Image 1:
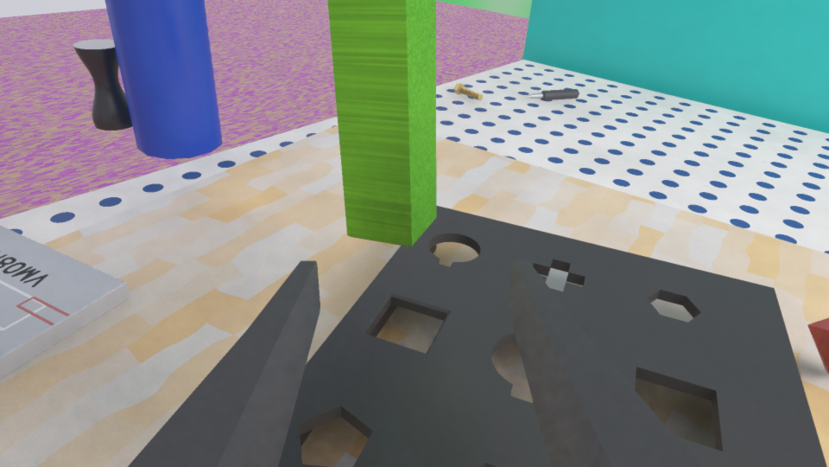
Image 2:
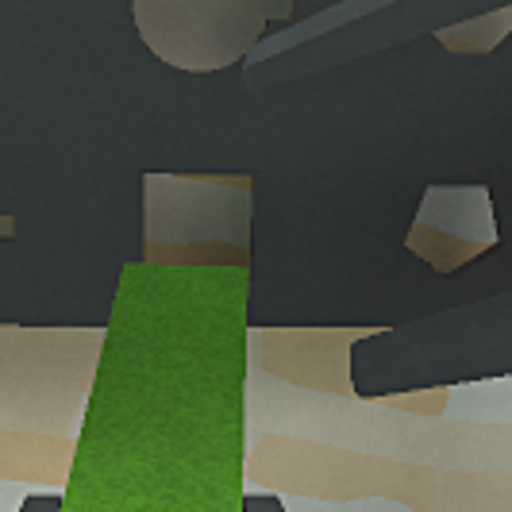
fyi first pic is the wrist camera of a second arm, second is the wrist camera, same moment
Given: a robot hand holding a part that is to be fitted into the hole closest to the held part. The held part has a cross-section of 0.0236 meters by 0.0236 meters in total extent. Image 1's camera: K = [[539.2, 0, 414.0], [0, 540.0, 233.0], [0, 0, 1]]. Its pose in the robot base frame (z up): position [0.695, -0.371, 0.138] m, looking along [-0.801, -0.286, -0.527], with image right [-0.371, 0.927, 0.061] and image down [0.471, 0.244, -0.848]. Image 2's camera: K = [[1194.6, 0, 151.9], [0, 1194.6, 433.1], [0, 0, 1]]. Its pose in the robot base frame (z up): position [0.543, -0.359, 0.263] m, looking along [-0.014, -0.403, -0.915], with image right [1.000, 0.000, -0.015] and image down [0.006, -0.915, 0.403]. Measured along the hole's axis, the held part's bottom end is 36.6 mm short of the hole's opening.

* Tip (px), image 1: [393, 228]
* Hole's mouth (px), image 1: [407, 321]
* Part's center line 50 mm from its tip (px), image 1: [387, 82]
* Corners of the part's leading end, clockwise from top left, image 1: [351, 237], [378, 212], [433, 220], [410, 246]
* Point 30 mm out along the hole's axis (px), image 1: [412, 255]
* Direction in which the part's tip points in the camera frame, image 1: [0.02, 0.90, 0.44]
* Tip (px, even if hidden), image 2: [185, 319]
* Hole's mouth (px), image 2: [198, 229]
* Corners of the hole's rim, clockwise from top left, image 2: [143, 175], [254, 175], [250, 282], [144, 281]
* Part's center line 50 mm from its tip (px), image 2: [168, 450]
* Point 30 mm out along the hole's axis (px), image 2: [201, 266]
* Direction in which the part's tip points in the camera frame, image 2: [0.08, -0.50, 0.86]
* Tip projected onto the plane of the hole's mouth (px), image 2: [183, 268]
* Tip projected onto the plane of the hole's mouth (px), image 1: [389, 309]
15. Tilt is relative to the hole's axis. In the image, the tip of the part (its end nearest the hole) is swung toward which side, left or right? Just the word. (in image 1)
right
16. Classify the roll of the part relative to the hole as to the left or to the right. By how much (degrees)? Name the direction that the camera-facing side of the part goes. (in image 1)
0°
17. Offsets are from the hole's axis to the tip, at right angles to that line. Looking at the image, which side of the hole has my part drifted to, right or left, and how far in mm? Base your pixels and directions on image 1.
Left, 7 mm
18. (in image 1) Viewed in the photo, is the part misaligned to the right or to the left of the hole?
Left
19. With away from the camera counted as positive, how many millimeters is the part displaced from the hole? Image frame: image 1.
6 mm
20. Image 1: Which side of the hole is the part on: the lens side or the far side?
the far side
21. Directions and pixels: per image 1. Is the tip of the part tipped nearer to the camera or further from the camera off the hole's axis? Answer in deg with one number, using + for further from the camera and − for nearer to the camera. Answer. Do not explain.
-6
